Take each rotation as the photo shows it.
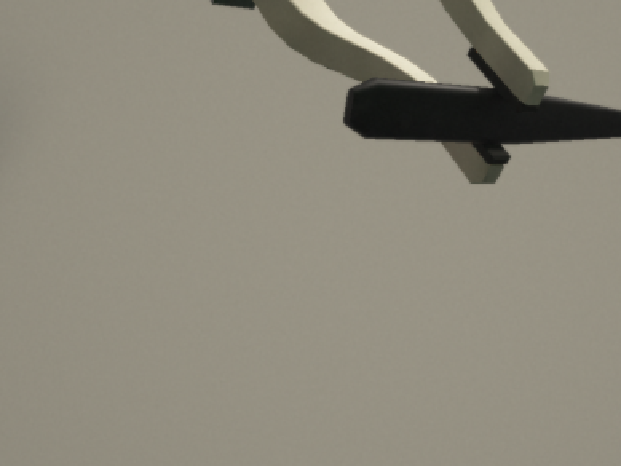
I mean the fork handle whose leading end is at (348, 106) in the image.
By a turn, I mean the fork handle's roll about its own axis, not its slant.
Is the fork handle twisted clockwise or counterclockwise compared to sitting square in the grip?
Counterclockwise

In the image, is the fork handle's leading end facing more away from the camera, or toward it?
Toward
